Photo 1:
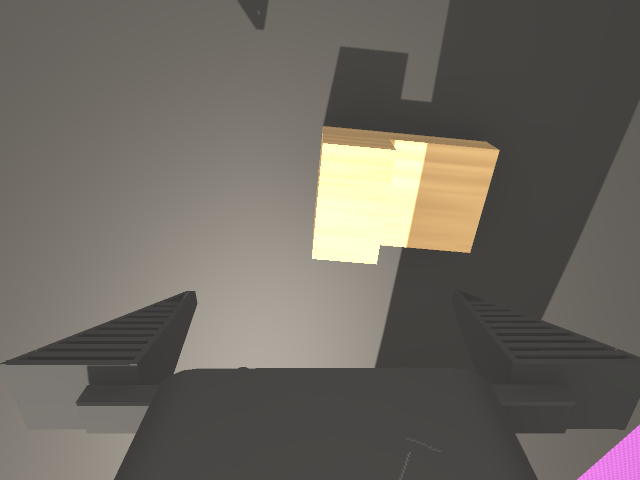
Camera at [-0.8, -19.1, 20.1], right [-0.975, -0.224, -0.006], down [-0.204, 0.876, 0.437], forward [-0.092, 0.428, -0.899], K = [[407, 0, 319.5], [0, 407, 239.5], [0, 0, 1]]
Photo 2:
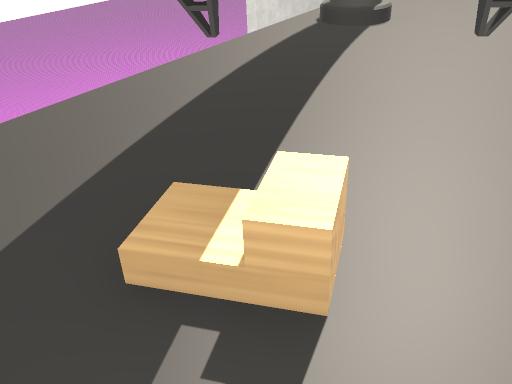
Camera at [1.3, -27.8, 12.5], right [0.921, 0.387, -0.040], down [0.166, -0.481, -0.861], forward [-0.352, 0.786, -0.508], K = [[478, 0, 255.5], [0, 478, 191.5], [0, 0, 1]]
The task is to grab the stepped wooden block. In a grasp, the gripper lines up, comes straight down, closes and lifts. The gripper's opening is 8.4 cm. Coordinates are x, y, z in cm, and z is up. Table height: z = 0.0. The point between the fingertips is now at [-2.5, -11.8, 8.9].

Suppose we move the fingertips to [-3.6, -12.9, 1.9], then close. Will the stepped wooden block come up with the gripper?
Yes.

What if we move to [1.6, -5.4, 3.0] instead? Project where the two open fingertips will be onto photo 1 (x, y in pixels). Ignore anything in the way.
[135, 318] and [298, 318]

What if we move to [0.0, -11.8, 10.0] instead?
[99, 302] and [382, 301]
